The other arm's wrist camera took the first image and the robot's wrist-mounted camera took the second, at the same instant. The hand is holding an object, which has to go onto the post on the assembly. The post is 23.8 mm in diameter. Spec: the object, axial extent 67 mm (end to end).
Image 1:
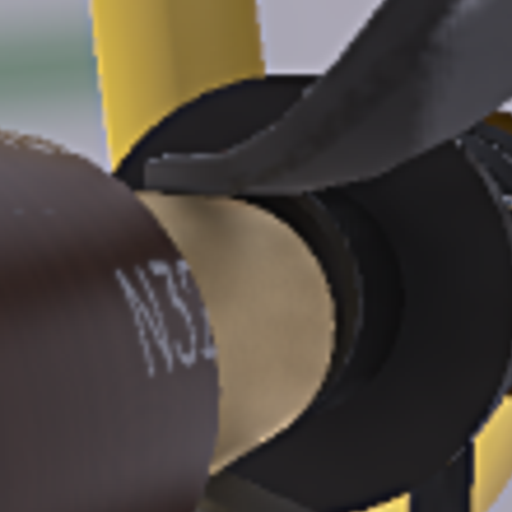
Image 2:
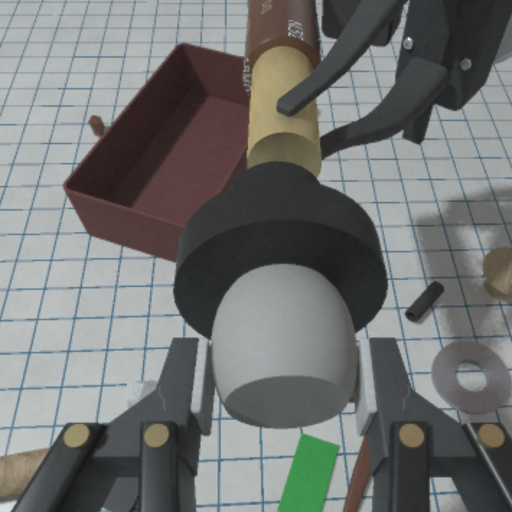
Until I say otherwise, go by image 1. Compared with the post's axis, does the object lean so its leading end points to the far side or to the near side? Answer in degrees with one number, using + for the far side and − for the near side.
1

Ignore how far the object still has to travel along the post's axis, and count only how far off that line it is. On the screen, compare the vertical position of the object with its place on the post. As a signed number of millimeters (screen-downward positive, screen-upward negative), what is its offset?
-1.9 mm

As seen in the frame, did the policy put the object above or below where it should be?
Above

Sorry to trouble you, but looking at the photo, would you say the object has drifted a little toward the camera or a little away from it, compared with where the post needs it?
away

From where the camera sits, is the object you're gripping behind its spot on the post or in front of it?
Behind

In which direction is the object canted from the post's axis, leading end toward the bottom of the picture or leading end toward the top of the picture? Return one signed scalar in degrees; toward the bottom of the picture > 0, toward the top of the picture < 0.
-2

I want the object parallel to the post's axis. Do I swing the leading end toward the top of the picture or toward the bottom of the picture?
Down
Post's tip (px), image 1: [206, 323]
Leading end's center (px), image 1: [222, 300]
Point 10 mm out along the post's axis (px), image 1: [233, 316]
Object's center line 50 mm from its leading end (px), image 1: [329, 292]
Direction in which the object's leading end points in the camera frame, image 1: [-0.42, -0.03, -0.91]
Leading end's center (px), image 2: [276, 201]
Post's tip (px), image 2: [284, 165]
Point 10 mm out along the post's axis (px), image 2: [284, 186]
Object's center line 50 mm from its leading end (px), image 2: [283, 339]
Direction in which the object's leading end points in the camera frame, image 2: [-0.04, -0.82, 0.57]
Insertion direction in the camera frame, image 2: [-0.01, -0.84, 0.54]
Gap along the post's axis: 15.1 mm
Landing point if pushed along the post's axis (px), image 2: [276, 169]
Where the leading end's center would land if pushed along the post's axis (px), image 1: [180, 308]
